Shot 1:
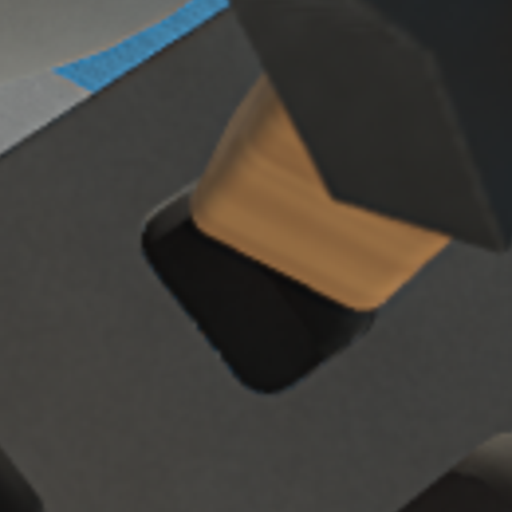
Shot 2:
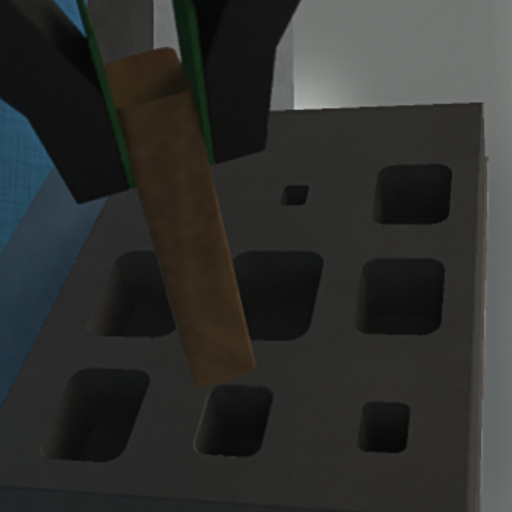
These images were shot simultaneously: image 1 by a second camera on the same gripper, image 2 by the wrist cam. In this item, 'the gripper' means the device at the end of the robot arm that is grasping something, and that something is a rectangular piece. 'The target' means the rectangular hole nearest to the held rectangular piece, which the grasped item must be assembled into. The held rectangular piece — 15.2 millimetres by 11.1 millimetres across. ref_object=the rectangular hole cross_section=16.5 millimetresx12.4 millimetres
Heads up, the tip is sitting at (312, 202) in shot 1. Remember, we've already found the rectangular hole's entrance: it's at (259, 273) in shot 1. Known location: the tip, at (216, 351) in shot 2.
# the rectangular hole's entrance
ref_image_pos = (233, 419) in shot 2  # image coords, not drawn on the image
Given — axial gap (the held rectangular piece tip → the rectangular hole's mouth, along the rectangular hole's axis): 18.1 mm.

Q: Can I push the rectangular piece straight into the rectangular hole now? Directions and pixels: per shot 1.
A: Not yet. Roll the rectangular piece 27 degrees clockwise, as seen from its back end. Then slide it straight in.
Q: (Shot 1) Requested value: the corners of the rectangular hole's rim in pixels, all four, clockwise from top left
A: (127, 231), (256, 143), (387, 313), (262, 407)
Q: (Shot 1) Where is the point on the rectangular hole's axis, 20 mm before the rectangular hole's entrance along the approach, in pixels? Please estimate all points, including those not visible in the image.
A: (325, 198)
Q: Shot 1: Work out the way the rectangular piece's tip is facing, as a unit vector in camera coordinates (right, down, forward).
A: [-0.37, 0.30, 0.88]
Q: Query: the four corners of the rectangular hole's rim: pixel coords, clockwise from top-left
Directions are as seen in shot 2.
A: (212, 384), (274, 387), (257, 457), (191, 453)
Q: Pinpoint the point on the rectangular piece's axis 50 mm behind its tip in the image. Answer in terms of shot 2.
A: (153, 106)
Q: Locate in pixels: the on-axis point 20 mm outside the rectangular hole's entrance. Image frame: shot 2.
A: (213, 341)
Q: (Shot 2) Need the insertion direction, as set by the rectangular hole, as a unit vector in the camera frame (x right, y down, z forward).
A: [0.18, 0.80, 0.57]
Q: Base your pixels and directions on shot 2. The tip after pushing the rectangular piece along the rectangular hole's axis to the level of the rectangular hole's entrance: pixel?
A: (234, 421)
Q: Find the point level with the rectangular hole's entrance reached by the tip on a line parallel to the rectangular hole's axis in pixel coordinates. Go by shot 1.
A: (252, 270)
